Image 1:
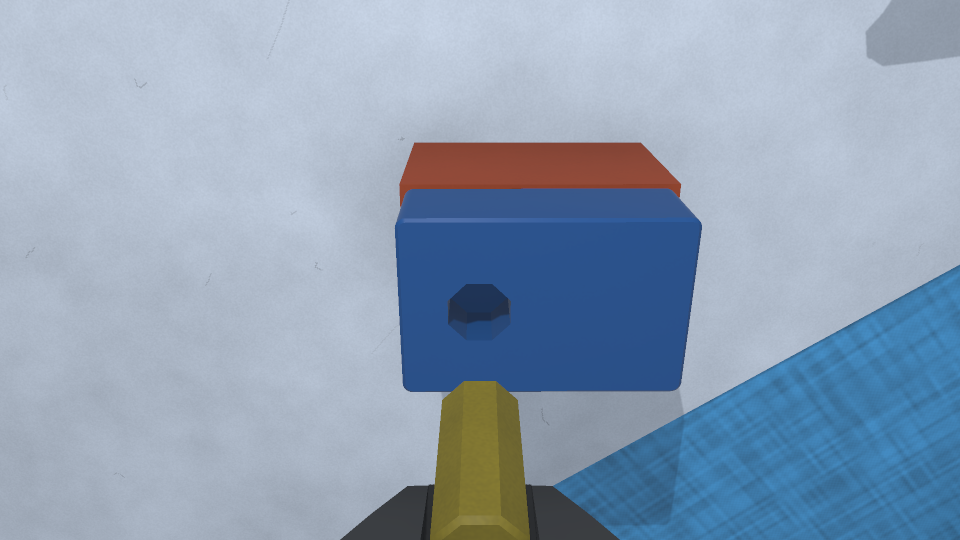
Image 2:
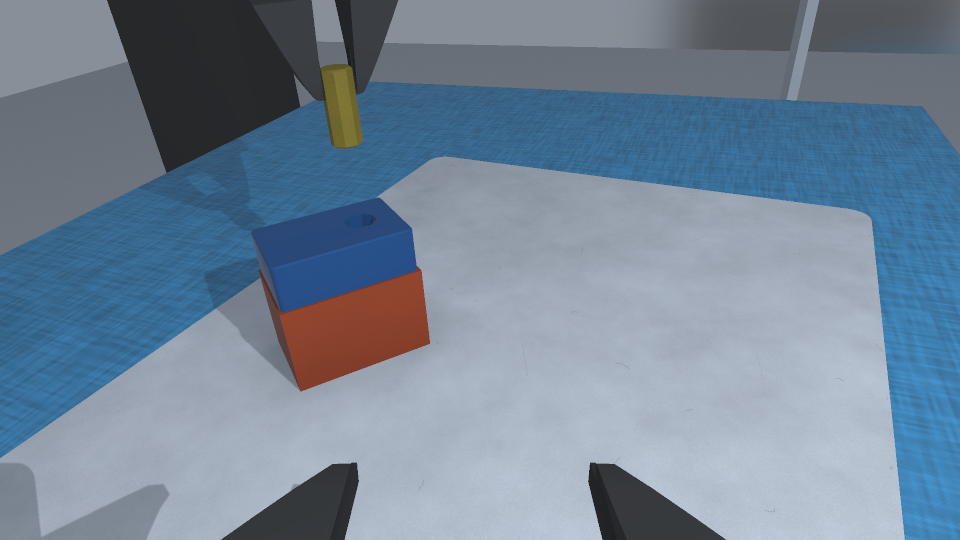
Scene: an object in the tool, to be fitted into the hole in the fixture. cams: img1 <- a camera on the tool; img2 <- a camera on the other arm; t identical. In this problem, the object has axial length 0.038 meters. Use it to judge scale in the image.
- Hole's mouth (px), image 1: (479, 312)
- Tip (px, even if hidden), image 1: (479, 410)
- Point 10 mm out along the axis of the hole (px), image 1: (479, 331)
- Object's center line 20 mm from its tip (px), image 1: (479, 478)
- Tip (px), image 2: (347, 144)
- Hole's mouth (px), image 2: (360, 220)
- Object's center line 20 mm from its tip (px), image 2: (340, 104)
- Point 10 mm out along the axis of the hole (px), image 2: (357, 203)
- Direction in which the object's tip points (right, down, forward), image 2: [0.05, 0.85, 0.52]
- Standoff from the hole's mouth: 43.3 mm
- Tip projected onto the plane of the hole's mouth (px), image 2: (360, 220)
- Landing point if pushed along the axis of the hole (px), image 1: (478, 312)
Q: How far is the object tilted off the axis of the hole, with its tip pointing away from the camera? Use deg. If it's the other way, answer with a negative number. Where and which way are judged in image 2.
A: 0
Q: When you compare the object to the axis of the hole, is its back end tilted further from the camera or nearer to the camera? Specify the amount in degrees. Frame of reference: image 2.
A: 0°
